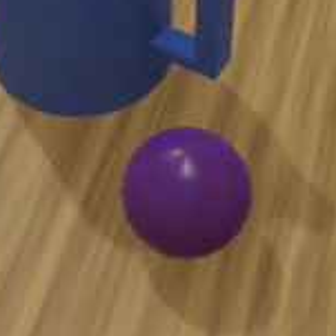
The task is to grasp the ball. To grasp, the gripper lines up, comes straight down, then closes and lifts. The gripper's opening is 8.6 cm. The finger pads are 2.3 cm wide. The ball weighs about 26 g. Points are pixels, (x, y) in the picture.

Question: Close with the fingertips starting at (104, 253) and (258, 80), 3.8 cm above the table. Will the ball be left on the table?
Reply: Yes.
